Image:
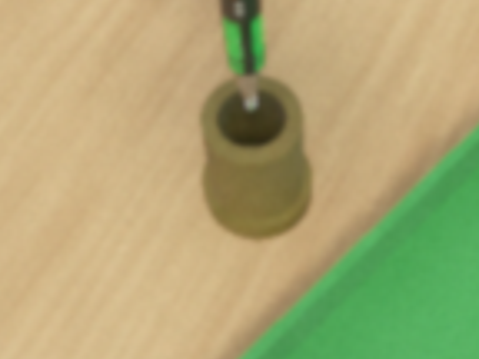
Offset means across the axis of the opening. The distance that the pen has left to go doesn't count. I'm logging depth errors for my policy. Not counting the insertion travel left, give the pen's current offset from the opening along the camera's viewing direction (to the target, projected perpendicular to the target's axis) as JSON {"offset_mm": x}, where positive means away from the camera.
{"offset_mm": -3}
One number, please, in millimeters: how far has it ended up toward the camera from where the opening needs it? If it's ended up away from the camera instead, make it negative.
+3 mm
